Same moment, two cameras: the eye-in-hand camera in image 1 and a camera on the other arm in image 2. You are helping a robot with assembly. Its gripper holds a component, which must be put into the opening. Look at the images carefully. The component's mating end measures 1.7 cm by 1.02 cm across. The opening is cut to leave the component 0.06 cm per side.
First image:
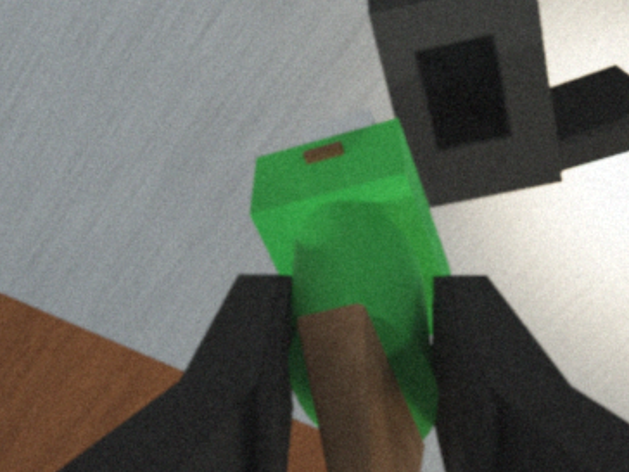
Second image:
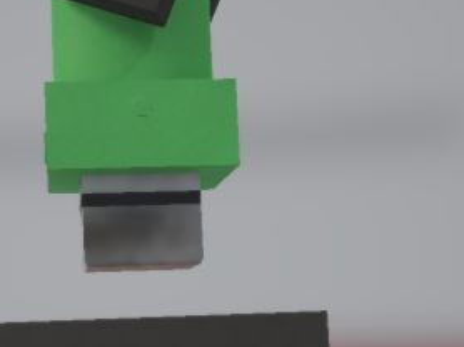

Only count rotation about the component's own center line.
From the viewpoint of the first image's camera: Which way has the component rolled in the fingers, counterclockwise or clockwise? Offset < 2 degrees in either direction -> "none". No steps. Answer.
counterclockwise
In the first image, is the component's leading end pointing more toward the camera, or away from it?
away
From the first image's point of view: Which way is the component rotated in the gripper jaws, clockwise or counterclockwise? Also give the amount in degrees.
counterclockwise, 18 degrees
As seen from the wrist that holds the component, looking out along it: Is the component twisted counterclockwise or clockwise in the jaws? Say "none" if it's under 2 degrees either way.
counterclockwise
